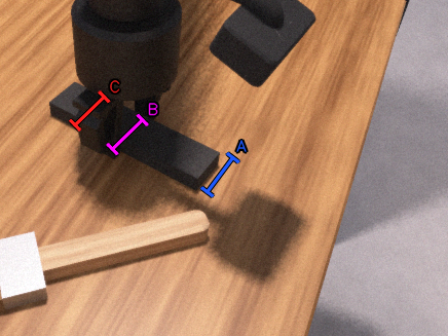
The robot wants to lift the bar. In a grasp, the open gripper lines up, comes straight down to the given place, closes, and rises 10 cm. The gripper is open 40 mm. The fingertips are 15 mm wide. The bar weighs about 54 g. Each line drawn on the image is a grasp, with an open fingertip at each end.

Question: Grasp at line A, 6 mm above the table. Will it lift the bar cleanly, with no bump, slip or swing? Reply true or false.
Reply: false
